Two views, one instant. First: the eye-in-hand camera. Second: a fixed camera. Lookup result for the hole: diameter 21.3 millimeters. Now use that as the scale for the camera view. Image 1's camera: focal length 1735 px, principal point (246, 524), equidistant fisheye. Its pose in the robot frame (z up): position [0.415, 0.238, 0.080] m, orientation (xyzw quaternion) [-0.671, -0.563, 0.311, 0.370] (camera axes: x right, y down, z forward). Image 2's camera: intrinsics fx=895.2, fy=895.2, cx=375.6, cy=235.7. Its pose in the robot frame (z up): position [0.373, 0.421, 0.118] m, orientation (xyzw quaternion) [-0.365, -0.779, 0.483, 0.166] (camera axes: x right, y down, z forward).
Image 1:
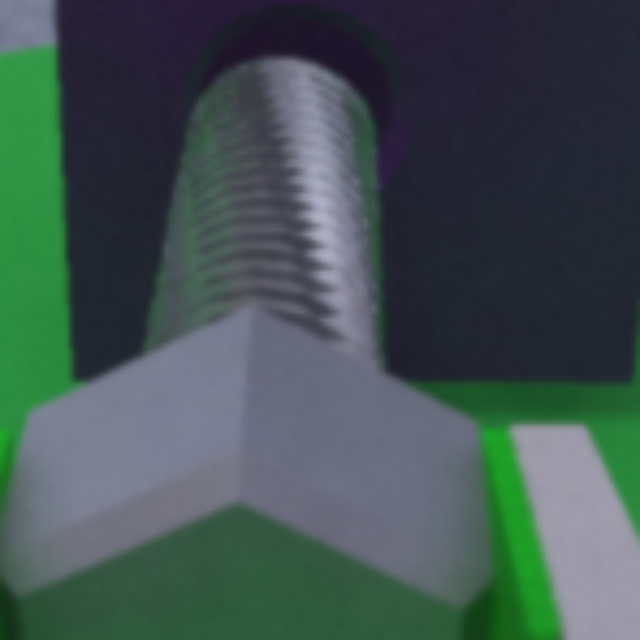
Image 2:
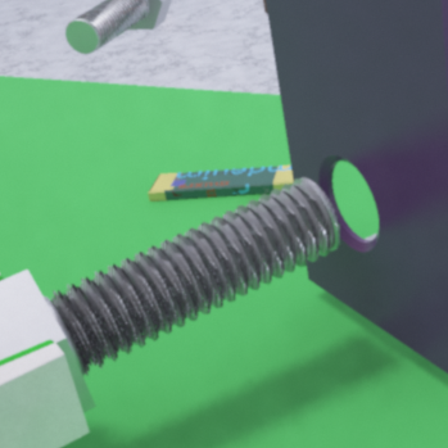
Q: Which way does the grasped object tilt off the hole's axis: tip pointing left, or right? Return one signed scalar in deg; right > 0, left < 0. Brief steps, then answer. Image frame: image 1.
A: Tip at (280, 140)
50 mm back along its center line: (261, 397)
If it were straight, that would be at (291, 351)
The difference has a component of 33.4 px left
At about 12.64 px/mm, that's 33.4 / 12.64 = 2.6 mm
Its tail end leans asin(2.6 / 50) = 3° that way, so its tip points right
=> 3
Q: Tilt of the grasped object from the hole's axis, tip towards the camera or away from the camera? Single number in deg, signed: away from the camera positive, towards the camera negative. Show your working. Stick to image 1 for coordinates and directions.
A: If it were straight, the grasped object would be seen about 19° from end-on
It's seen about 24° from end-on
Its tail end leans 24 - 19 = 5° away from the camera, so its tip points towards the camera
=> -5
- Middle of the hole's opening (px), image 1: (295, 115)
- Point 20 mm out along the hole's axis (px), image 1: (301, 179)
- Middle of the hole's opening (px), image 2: (347, 204)
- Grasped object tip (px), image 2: (319, 213)
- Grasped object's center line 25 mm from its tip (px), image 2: (229, 256)
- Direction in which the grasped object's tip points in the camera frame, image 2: [0.81, -0.41, 0.41]
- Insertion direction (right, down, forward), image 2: [0.80, -0.36, 0.49]
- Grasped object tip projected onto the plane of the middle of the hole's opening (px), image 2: (343, 203)
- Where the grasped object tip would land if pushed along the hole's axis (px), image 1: (279, 118)
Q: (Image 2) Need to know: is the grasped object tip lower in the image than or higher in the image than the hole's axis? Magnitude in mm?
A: 0.6 mm higher
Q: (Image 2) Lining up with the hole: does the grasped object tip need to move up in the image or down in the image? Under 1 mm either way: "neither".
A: neither
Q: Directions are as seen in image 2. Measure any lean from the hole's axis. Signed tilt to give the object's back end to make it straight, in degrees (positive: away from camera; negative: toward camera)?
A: -5°
